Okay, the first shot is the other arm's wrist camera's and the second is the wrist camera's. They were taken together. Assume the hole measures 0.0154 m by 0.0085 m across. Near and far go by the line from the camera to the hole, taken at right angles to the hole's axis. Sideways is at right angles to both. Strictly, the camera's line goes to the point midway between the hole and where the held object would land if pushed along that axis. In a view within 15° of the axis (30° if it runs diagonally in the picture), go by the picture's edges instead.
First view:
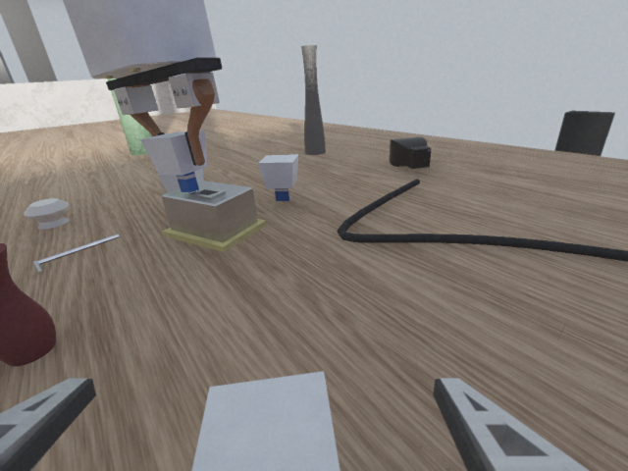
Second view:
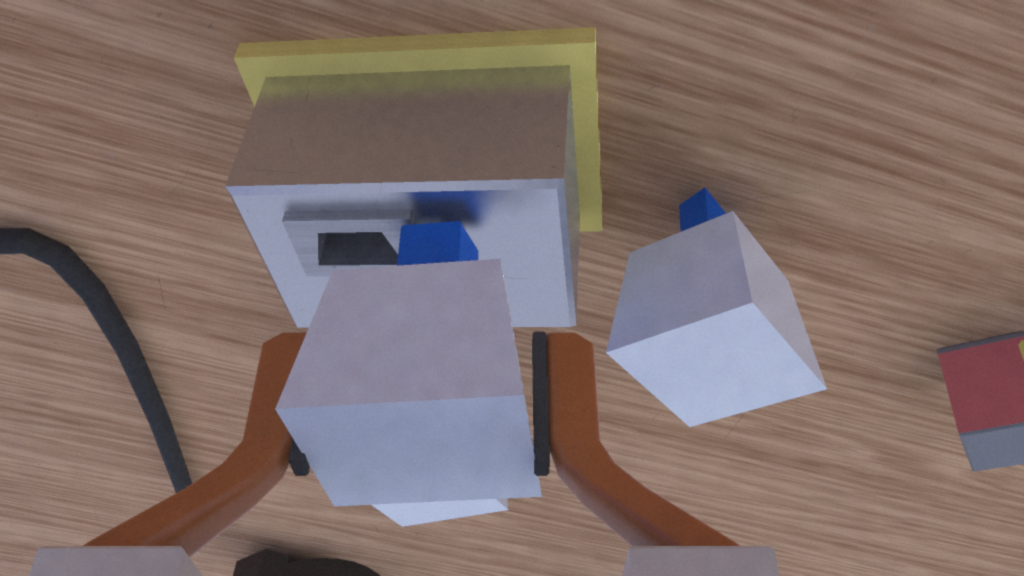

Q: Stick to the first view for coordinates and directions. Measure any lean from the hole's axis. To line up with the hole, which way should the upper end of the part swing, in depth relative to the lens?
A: Toward the lens
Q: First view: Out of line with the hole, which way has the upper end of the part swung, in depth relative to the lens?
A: Away from the lens
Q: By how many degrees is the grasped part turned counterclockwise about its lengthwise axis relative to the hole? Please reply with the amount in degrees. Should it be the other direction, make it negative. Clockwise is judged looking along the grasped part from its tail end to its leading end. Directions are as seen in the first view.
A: 0
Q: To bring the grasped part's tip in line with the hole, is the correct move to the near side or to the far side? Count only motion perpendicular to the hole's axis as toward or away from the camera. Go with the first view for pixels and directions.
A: near side
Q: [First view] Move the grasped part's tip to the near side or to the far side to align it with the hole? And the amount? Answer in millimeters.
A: 9 mm to the near side
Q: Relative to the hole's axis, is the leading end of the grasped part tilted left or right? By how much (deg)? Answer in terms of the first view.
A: 3° right
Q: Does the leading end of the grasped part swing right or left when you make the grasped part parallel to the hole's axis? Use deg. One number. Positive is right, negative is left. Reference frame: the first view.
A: -3
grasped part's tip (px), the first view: [189, 190]
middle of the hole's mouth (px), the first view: [207, 192]
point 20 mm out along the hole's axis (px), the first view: [201, 164]
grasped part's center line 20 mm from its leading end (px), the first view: [181, 163]
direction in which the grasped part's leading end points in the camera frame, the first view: [0.12, 0.90, 0.41]
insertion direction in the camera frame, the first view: [0.06, 0.89, 0.45]
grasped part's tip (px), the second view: [434, 236]
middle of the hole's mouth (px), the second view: [355, 249]
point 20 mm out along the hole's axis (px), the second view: [332, 347]
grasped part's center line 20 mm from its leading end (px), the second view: [427, 337]
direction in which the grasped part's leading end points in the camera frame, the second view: [0.00, -0.78, 0.62]
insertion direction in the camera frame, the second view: [0.07, -0.79, 0.61]
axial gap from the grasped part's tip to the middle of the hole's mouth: 1 mm
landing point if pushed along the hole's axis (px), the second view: [435, 234]
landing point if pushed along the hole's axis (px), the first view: [189, 191]
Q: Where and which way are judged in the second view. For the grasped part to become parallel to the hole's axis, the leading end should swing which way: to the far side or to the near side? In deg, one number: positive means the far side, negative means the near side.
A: -1
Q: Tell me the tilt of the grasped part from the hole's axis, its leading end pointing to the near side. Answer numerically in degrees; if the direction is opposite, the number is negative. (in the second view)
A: -1
